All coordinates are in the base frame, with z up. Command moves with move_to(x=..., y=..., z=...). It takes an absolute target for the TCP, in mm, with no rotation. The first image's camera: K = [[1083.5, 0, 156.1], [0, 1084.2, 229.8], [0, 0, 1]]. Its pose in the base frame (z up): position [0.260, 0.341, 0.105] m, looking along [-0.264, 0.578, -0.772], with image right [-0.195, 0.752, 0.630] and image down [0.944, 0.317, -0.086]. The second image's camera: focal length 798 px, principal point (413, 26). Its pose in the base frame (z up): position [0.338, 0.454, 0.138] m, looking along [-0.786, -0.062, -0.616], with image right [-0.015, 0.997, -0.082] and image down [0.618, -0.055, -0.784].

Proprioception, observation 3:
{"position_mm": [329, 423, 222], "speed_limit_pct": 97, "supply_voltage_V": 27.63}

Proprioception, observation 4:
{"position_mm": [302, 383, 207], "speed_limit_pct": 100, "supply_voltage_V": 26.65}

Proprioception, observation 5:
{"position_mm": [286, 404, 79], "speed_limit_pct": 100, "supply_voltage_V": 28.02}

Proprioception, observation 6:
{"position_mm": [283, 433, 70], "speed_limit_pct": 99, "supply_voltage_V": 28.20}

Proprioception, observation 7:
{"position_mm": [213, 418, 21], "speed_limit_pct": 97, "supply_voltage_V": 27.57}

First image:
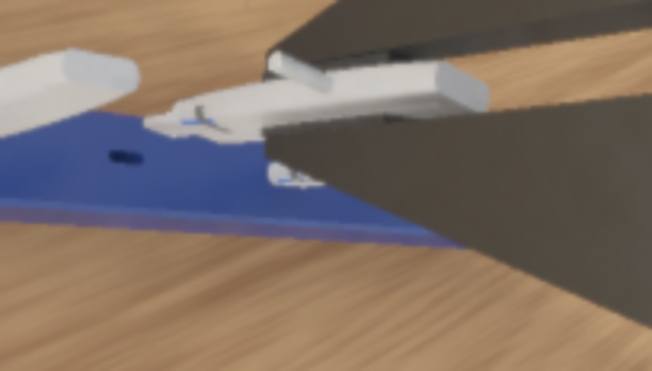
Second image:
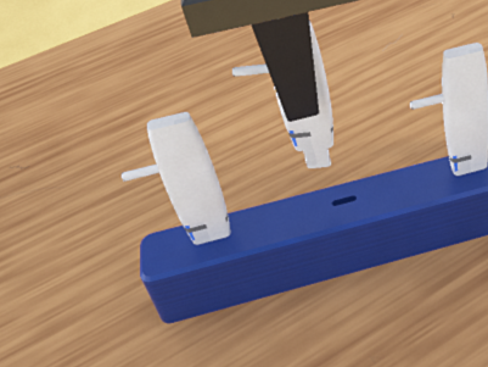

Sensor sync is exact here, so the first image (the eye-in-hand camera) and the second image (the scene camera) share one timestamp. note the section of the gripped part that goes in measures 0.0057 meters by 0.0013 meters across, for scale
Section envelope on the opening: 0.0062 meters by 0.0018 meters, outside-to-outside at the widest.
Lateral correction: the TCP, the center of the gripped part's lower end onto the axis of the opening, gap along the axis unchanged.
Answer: move_to(x=214, y=422, z=21)
